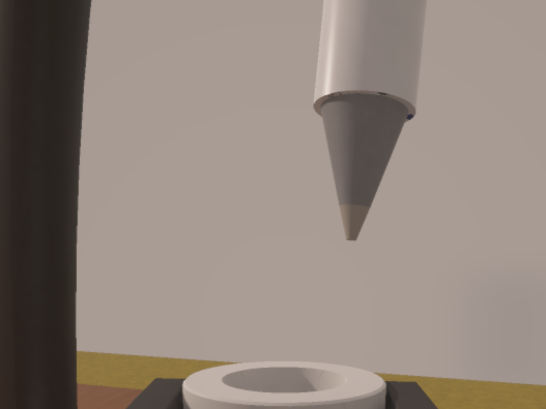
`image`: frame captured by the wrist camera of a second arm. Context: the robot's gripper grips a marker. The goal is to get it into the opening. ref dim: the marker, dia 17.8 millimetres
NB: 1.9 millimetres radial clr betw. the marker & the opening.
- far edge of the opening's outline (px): [287, 366]
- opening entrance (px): [284, 378]
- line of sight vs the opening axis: 78.1°
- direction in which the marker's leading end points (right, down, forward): [-0.10, 1.00, 0.00]
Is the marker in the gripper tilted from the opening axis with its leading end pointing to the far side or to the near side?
near side
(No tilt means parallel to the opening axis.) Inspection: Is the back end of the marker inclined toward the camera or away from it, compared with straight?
The back end is inclined 6.4° away from the camera.
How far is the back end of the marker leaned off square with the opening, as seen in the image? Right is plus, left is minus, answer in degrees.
5.2°
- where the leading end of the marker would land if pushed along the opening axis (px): [349, 374]
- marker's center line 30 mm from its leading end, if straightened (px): [353, 60]
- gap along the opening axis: 2.39 cm
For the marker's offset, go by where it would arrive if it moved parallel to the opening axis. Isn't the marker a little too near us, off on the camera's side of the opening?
No
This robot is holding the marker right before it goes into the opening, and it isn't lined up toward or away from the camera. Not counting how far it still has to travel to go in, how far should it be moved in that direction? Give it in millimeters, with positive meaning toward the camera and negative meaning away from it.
+4.1 mm
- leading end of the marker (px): [351, 240]
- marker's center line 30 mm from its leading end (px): [368, 68]
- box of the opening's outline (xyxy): [221, 367, 347, 392]
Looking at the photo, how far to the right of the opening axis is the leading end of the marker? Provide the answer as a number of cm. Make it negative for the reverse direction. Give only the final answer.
+1.14
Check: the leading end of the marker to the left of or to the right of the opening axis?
right
